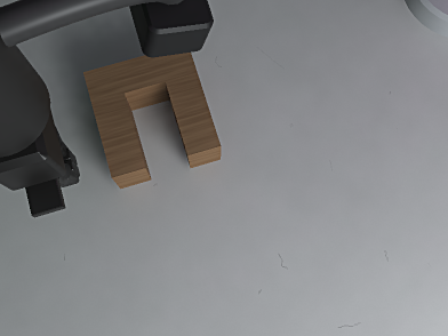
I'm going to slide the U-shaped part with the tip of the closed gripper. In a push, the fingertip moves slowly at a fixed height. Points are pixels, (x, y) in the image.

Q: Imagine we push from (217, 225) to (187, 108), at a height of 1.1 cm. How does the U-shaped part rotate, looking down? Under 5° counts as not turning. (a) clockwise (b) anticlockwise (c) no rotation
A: b
